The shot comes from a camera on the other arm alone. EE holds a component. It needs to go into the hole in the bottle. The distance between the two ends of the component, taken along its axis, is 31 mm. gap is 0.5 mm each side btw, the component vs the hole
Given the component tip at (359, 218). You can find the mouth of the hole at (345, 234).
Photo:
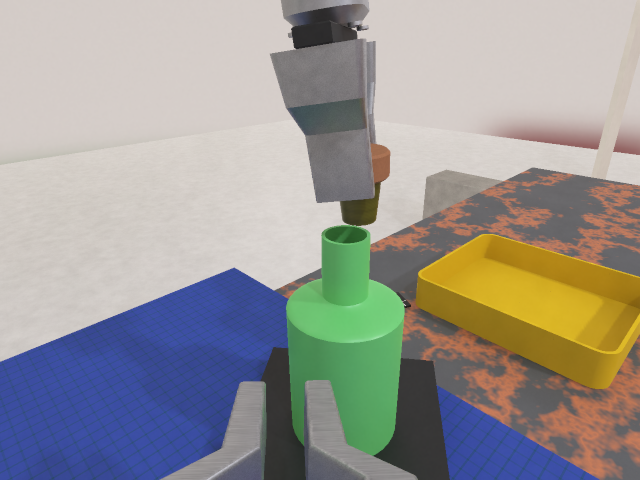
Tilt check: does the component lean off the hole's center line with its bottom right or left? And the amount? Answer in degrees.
right, 2 degrees

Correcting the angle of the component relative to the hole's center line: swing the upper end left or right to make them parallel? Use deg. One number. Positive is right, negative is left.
2

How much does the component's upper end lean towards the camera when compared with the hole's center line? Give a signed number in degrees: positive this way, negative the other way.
2
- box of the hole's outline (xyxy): [324, 226, 367, 243]
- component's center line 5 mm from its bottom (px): (359, 208)
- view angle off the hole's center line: 66 degrees
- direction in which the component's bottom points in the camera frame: [0.04, 0.90, 0.44]
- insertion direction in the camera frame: [0.01, 0.91, 0.41]
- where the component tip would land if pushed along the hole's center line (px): (358, 235)
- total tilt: 2 degrees
